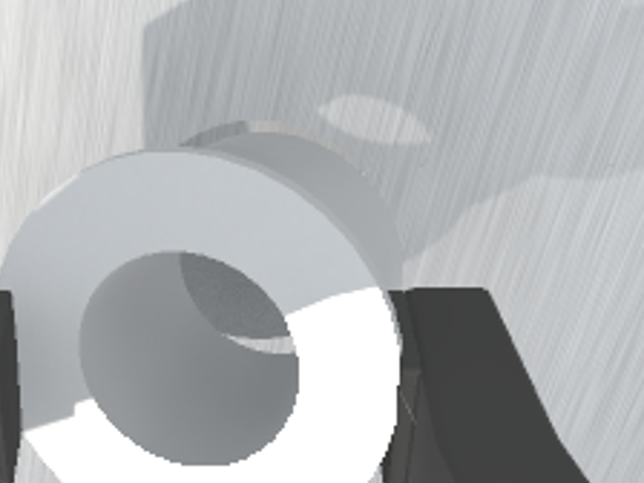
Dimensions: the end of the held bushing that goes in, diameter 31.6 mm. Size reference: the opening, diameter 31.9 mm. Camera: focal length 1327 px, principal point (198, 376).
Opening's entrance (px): (257, 235)
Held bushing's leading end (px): (271, 263)
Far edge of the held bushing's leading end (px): (259, 381)
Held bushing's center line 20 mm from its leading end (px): (219, 323)
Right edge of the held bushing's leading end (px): (402, 281)
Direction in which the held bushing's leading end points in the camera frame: [0.32, -0.40, 0.86]
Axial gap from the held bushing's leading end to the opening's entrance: 14 mm
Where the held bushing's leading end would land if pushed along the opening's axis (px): (273, 209)
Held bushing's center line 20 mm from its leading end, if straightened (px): (267, 355)
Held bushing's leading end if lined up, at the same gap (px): (254, 289)
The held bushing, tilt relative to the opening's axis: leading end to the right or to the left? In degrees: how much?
15 degrees right
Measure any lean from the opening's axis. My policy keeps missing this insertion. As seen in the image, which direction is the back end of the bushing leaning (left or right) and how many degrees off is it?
Left, 15 degrees
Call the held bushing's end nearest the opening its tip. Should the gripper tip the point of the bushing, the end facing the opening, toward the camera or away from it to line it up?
Toward the camera
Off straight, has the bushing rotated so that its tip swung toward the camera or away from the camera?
Away from the camera
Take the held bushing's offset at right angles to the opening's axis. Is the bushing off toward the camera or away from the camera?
toward the camera
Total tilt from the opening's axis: 18 degrees
